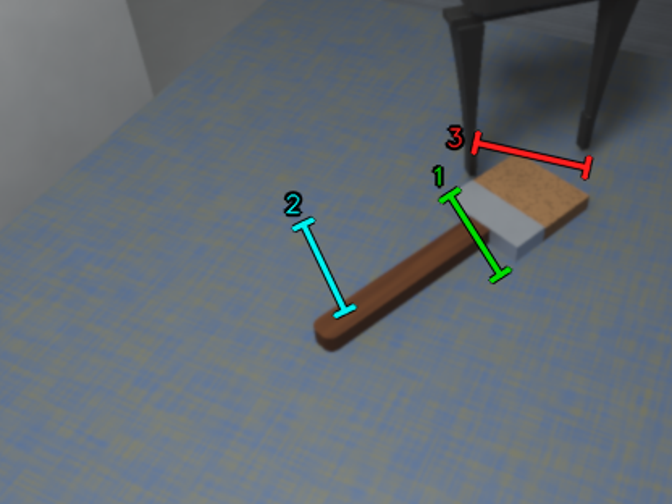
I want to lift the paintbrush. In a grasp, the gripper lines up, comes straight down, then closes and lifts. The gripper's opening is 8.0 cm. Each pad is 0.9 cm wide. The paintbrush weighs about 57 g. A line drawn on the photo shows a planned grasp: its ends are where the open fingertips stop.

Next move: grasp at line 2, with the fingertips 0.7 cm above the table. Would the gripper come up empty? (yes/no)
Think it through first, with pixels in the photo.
Open fingertips: (303, 224) and (344, 311)
Way in: a finger hits the paintbrush at (337, 308).
Answer: yes
